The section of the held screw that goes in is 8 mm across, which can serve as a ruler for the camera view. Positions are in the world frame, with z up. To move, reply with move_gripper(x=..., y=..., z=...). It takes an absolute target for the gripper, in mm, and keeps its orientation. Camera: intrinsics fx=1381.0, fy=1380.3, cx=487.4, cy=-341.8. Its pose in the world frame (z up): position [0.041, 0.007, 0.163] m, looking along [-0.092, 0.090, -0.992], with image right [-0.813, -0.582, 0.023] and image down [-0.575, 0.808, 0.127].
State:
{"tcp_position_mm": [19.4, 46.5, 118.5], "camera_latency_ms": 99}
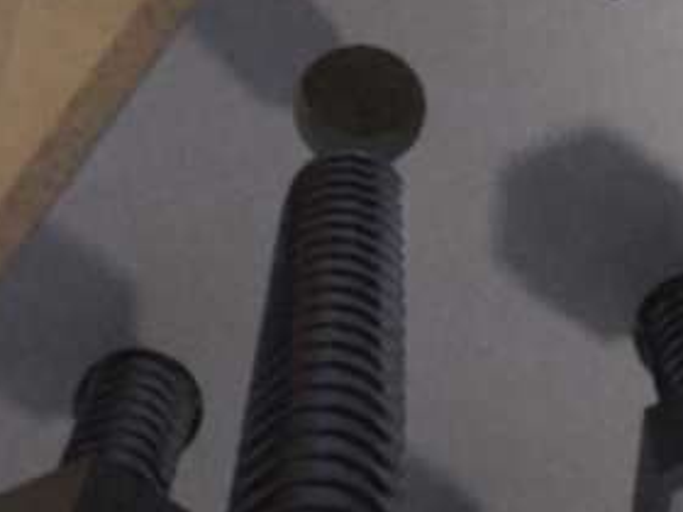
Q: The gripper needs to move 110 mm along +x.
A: move_gripper(x=129.4, y=46.5, z=118.5)
